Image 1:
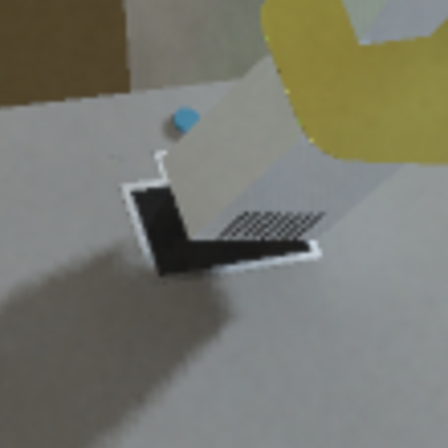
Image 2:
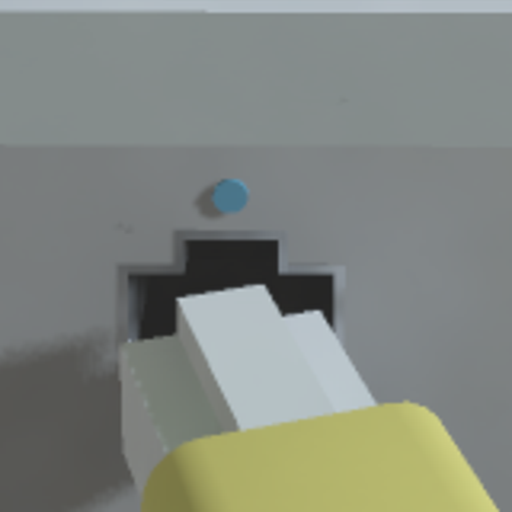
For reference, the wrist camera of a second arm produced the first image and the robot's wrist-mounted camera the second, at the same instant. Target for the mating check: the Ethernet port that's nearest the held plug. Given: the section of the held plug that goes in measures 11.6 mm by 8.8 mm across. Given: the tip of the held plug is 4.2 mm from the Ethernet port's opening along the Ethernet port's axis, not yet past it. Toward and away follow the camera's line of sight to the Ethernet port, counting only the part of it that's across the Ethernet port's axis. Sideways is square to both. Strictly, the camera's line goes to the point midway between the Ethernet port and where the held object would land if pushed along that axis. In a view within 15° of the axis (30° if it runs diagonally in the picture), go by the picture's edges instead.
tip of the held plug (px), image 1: (237,201)
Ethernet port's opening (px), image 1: (221,221)
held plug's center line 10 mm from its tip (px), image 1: (320,126)
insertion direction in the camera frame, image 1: [-0.37, 0.54, 0.76]
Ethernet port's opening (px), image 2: (231,328)
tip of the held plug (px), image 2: (220,377)
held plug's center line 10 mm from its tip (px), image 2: (268,474)
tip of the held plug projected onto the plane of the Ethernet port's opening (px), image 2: (225,339)
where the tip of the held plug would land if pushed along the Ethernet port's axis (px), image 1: (219,230)
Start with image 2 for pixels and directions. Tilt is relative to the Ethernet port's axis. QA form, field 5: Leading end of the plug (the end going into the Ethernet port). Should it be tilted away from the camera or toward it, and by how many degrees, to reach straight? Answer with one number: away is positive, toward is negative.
-2°
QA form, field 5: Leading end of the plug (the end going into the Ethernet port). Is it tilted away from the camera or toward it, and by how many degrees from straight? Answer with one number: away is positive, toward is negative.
2°
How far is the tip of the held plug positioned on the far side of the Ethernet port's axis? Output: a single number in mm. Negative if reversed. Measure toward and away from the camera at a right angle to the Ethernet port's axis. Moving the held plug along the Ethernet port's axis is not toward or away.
0.7
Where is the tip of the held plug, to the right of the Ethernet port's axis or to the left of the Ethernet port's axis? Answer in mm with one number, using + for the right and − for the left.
-0.3
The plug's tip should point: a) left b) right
b
